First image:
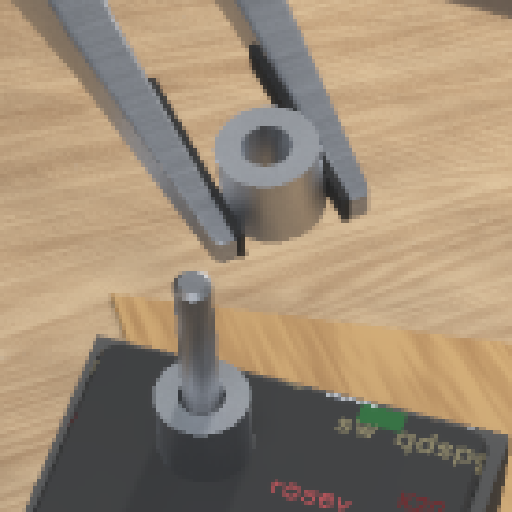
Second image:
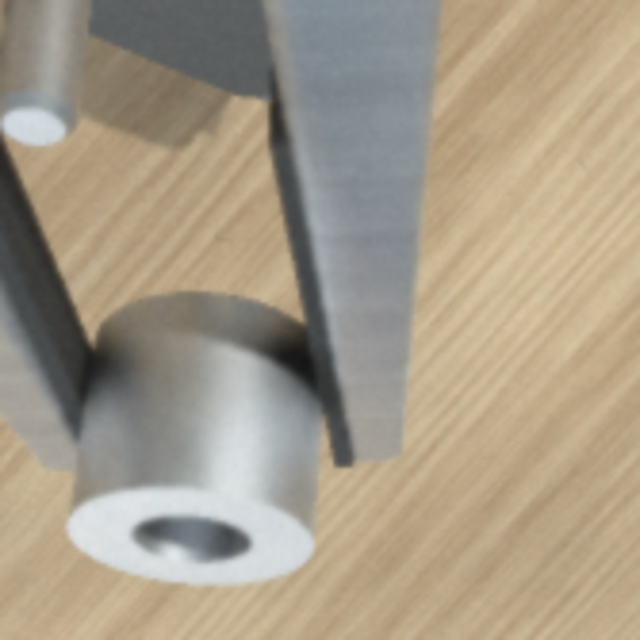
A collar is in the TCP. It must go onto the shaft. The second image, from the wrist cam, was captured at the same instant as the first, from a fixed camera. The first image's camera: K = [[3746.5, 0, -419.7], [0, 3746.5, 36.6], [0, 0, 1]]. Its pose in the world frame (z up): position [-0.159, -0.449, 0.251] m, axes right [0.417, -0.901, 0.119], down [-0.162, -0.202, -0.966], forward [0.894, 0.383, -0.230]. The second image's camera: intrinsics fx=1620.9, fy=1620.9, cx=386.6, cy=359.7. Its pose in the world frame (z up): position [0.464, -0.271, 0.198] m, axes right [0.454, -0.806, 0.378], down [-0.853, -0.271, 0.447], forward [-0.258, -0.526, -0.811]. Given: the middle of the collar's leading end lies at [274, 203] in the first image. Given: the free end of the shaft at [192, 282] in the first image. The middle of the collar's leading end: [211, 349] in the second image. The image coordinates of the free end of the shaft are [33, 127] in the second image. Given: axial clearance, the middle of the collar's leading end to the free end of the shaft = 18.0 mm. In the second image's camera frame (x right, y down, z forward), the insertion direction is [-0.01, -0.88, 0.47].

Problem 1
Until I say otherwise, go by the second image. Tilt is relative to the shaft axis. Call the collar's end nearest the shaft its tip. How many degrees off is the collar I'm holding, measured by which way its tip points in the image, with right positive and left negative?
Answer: 3°
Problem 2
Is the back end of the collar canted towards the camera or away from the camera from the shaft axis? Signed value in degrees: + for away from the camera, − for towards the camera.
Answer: -1
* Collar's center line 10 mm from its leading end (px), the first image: [269, 164]
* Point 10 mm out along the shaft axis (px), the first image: [189, 246]
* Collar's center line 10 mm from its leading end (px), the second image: [198, 475]
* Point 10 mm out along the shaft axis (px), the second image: [20, 238]
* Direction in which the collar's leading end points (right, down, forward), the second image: [0.04, -0.87, 0.49]
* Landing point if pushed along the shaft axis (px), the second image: [221, 144]
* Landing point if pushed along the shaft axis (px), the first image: [278, 270]
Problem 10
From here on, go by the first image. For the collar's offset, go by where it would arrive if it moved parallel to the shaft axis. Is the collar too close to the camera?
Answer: No.
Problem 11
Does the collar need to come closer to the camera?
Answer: Yes.
